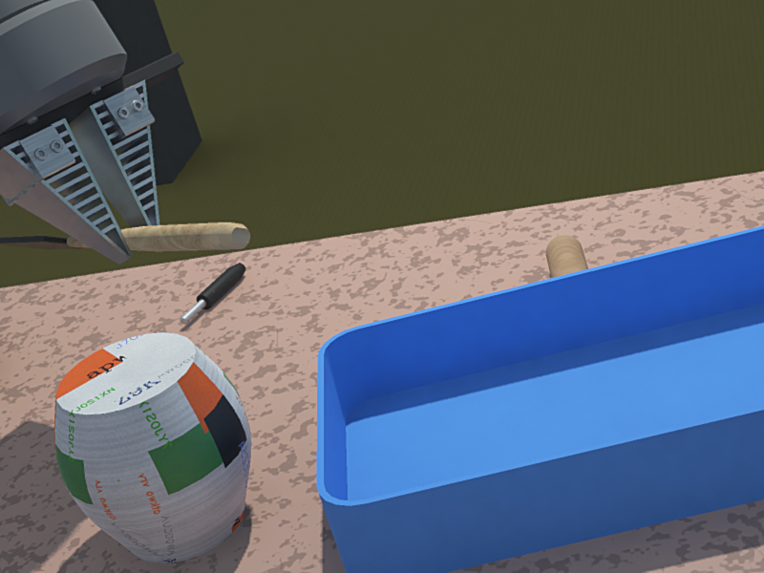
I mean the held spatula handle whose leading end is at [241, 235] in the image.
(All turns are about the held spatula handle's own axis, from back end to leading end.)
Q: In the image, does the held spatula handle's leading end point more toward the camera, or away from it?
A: toward
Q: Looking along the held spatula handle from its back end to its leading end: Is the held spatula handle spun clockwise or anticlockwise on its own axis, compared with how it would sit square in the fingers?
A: anticlockwise
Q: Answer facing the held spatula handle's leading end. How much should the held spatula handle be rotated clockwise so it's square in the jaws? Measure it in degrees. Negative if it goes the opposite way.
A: -30
